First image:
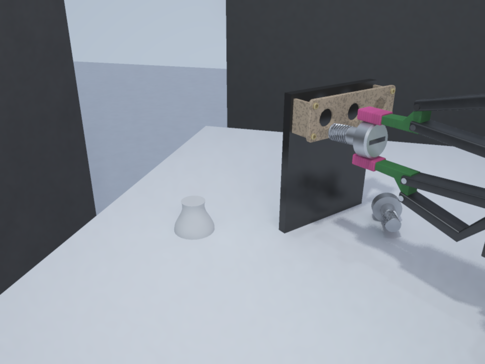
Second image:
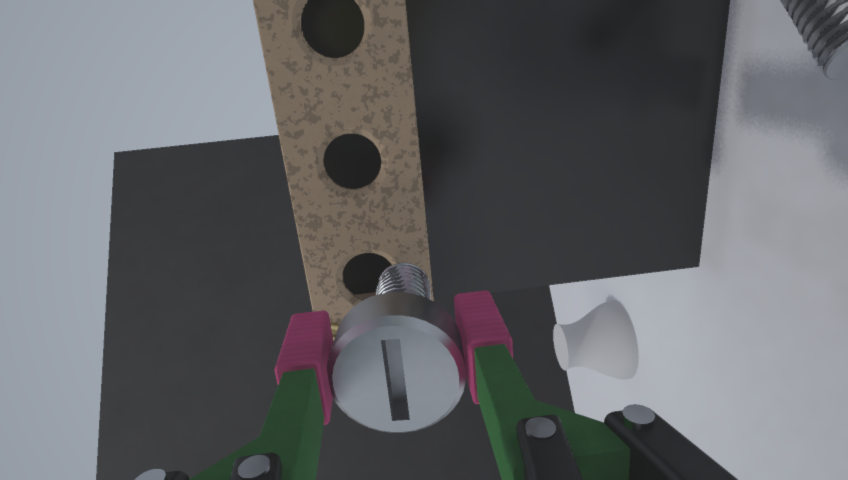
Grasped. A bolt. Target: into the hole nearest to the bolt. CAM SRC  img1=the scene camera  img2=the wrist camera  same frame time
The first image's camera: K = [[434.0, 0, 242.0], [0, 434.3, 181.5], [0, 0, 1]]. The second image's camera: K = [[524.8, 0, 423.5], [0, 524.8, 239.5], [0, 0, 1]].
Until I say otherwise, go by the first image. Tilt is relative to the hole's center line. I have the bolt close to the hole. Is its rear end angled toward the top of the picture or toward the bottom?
Top
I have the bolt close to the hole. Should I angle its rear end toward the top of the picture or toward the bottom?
Bottom
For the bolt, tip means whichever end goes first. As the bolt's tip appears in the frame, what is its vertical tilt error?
Tip tilted down
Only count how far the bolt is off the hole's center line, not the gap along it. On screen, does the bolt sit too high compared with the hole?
No
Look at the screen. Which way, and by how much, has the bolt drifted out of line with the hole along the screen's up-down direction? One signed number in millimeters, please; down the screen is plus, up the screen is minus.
+9.8 mm
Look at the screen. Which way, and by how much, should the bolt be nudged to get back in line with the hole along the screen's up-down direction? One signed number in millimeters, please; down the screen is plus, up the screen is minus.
-9.8 mm
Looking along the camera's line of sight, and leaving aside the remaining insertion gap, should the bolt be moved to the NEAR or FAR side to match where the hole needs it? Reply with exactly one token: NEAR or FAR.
NEAR
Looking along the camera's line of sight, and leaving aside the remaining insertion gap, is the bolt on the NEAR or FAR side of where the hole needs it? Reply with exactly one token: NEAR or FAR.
FAR
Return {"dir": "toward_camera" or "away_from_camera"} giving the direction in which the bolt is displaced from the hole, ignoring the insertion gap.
{"dir": "away_from_camera"}
